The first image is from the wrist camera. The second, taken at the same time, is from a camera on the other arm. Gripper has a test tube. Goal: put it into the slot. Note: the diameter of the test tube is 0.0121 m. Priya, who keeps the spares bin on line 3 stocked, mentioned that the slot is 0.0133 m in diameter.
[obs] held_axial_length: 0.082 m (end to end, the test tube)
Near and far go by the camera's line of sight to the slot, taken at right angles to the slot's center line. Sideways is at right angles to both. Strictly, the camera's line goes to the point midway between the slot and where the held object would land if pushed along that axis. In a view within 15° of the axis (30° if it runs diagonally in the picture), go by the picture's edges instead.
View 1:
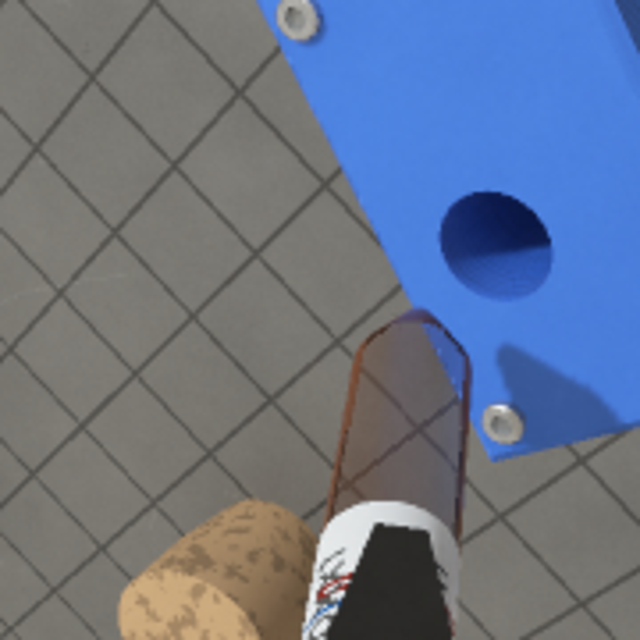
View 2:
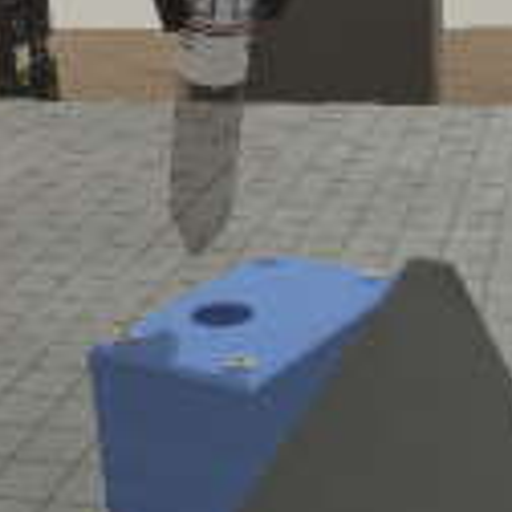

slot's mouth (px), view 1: (495, 247)
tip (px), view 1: (418, 319)
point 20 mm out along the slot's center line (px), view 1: (420, 327)
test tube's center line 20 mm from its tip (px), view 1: (405, 423)
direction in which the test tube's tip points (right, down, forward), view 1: [0.15, -0.53, 0.83]
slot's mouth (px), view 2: (221, 314)
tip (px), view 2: (196, 252)
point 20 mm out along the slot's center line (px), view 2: (215, 220)
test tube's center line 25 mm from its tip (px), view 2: (205, 146)
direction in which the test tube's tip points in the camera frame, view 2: [-0.11, 0.70, 0.71]
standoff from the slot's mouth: 13.2 mm
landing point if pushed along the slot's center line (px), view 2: (201, 312)
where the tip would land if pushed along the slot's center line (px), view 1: (467, 267)
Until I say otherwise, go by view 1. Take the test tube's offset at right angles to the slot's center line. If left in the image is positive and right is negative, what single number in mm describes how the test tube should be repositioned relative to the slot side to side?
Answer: -0.7 mm
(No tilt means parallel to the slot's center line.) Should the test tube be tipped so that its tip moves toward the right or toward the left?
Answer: Its tip should move toward the right.
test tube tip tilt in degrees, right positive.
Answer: -17
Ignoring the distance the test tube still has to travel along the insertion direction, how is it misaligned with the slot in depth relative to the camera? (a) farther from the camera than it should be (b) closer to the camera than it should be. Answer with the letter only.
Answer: a
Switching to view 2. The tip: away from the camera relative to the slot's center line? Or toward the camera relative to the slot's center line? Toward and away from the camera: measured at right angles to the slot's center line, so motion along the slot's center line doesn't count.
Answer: away
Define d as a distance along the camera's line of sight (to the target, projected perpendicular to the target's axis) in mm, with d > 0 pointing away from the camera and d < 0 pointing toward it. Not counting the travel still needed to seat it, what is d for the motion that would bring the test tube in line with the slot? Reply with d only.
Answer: -1.6
